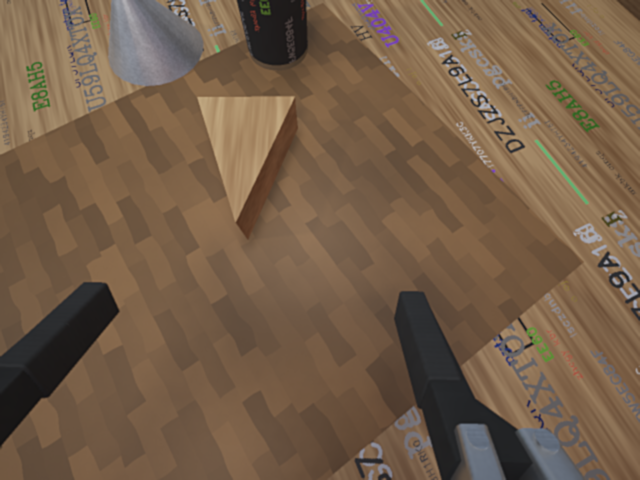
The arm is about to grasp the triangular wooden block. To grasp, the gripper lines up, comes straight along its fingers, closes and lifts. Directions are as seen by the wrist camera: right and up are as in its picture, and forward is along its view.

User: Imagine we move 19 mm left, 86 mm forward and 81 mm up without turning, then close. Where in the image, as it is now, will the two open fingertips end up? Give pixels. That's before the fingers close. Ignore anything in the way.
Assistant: (176, 152) and (334, 156)

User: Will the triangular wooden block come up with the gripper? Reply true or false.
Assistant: true
